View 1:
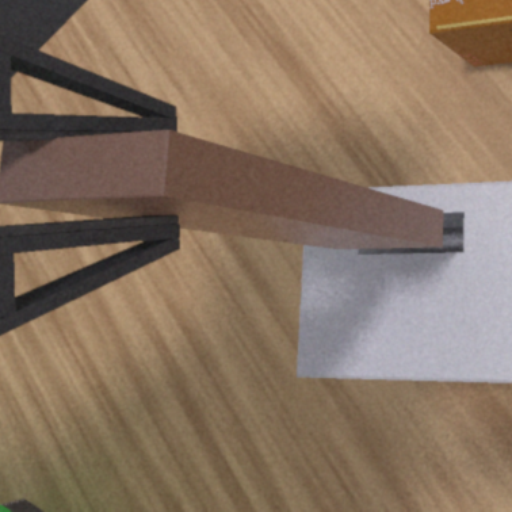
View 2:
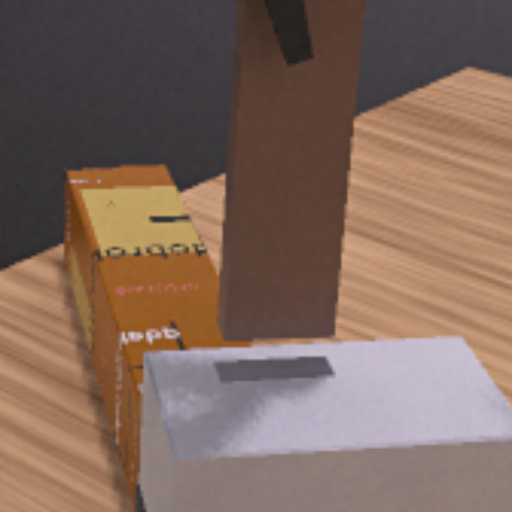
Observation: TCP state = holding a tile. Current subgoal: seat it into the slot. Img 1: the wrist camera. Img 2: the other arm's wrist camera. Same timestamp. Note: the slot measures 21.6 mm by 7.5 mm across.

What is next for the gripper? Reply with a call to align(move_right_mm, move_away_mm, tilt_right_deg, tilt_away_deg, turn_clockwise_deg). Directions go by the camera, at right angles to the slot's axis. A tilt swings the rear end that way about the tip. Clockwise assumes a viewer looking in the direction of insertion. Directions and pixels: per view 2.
align(0.3, 0.1, -1, 0, 0)
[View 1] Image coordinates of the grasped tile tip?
(389, 230)
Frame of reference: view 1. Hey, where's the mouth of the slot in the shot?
(410, 233)
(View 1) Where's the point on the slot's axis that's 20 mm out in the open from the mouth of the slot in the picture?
(357, 223)
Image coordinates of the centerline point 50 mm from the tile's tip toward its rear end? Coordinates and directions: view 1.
(205, 192)
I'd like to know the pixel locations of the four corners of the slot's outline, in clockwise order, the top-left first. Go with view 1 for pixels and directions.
(359, 215), (464, 211), (463, 252), (357, 254)
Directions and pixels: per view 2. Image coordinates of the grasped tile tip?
(275, 331)
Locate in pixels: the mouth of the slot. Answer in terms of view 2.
(274, 368)
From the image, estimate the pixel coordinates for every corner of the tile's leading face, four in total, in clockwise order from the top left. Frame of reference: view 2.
(216, 325), (325, 321), (334, 337), (223, 342)
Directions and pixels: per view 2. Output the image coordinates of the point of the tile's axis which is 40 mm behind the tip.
(290, 127)
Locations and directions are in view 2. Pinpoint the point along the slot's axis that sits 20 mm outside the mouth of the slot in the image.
(280, 271)
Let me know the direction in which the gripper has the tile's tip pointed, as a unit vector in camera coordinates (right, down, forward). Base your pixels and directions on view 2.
[-0.05, 0.94, 0.33]
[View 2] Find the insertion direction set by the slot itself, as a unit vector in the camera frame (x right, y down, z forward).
[-0.04, 0.94, 0.33]
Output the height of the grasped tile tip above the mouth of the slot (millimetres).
8 mm
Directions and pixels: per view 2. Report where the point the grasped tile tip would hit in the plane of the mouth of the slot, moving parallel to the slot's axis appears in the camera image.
(272, 368)
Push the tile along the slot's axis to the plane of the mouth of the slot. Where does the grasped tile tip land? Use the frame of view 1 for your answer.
(408, 233)
